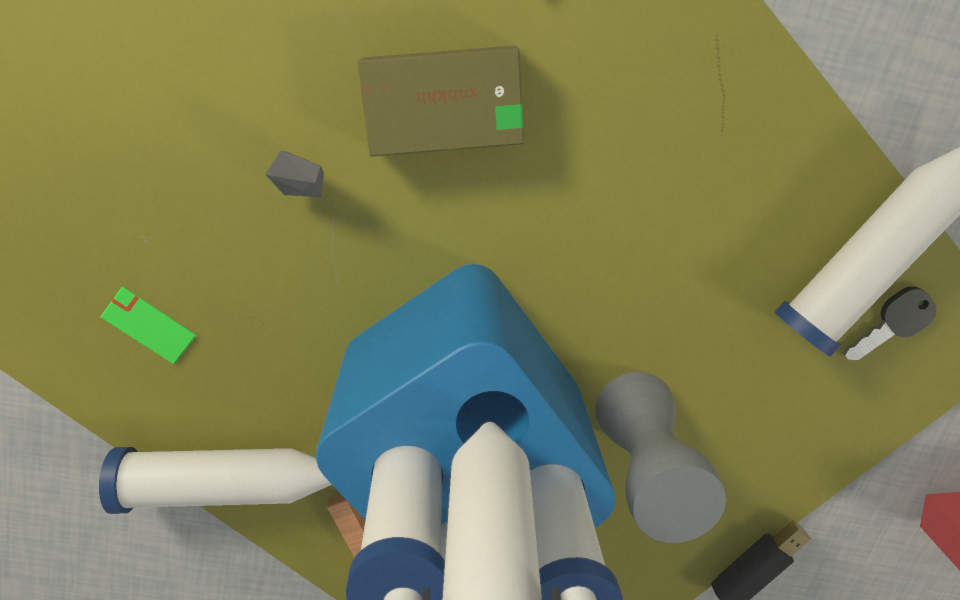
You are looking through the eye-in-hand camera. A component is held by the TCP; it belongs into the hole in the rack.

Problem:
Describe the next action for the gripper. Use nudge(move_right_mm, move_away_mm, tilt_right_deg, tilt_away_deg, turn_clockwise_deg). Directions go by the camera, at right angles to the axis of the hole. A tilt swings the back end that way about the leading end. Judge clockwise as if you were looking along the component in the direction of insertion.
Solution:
nudge(1.0, 0.2, 3, -1, 0)
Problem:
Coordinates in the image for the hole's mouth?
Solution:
(492, 423)
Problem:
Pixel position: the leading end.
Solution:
(489, 429)
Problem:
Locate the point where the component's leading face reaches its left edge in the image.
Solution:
(481, 430)
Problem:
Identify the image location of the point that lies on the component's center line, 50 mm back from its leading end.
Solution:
(491, 553)
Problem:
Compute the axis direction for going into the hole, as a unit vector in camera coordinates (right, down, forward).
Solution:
[-0.04, -0.37, 0.93]
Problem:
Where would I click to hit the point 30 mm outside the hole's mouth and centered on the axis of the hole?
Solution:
(499, 485)
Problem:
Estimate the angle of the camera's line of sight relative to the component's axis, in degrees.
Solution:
33 degrees
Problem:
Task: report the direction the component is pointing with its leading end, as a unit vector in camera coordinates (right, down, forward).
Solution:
[0.01, -0.40, 0.92]
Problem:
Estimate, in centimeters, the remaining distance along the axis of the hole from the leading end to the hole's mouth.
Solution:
0.36 cm
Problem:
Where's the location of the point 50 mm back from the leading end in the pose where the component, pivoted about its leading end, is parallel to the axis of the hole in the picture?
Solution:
(501, 548)
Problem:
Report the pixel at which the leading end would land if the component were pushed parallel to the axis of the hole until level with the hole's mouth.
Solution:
(489, 423)
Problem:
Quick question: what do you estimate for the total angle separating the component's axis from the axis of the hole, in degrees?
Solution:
3 degrees
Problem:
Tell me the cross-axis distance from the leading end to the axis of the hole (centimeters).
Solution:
0.10 cm
